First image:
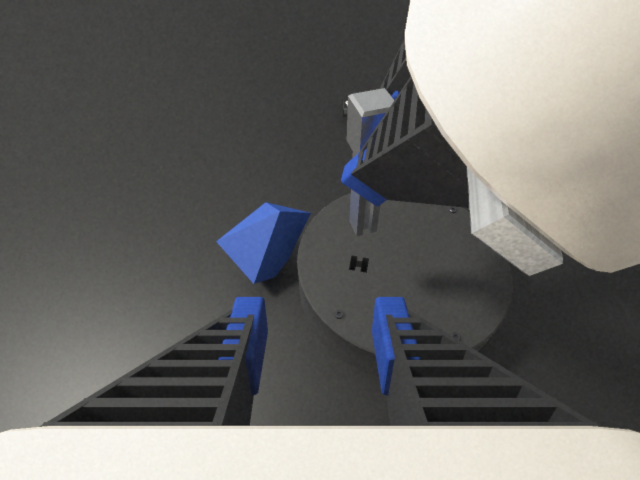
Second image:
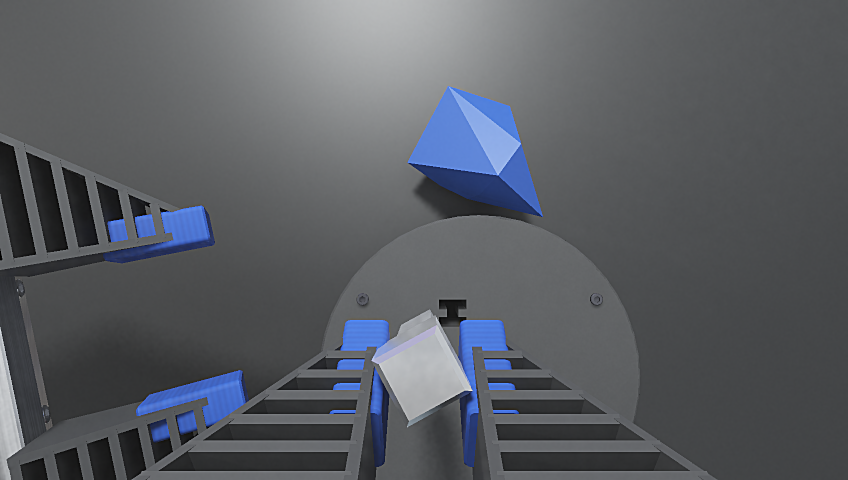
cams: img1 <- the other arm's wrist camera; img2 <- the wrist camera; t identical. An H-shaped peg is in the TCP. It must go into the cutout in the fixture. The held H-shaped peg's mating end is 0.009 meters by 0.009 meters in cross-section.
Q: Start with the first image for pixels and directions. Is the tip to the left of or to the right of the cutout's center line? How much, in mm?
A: 0.5 mm left
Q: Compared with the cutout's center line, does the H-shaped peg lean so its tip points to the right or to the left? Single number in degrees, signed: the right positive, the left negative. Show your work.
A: Tip at x=362, y=227
50 mm back along its center line: x=372, y=124
If it were straight, that would be at x=376, y=124
The difference has a component of 3.7 px to the left
At about 3.14 px/mm, that's 3.7 / 3.14 = 1.2 mm
Its back end leans asin(1.2 / 50) = 1° that way, so its tip points to the right
Final answer: 1
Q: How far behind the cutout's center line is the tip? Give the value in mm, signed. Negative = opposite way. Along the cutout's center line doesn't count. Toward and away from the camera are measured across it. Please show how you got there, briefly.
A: Tip at x=362, y=227, cutout at x=359, y=263
Gap along the axis ≈ 41.5 mm
Pushed straight in, it lands at x=355, y=279
Its miss has a component of 16.2 px toward the viewer
Scale that way ≈ 1.56 px/mm
Offset = 16.2 / 1.56 = 10.4 mm
Final answer: -10.4
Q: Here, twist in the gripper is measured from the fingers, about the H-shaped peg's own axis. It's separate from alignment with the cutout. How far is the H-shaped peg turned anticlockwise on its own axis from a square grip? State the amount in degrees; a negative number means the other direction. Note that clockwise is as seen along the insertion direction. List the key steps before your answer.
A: Across its tip, its midline runs from x=354, y=229 to x=371, y=225
Square in the fingers, that would run from x=353, y=226 to x=371, y=228
So it's rolled about 28° anticlockwise
Final answer: 28
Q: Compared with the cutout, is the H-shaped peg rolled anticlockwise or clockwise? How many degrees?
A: 28° anticlockwise
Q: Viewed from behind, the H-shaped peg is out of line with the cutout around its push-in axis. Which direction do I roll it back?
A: Clockwise
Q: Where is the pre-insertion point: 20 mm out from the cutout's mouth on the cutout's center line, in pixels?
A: x=362, y=240
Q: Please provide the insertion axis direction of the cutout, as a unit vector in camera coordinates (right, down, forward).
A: [0.01, 0.63, 0.78]
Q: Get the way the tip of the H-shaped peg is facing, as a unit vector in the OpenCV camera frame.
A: [0.03, 0.63, 0.77]
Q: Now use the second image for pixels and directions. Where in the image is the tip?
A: x=423, y=331
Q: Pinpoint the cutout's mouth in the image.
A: x=452, y=313
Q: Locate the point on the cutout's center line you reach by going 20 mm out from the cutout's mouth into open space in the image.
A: x=456, y=320
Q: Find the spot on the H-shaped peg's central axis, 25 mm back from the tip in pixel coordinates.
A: x=422, y=345
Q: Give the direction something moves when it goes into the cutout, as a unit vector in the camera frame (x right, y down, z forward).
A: [0.00, 0.03, 1.00]
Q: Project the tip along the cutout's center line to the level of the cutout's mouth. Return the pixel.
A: x=423, y=313
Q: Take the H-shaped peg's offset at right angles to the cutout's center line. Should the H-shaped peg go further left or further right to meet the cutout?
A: right
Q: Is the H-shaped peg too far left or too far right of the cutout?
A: left
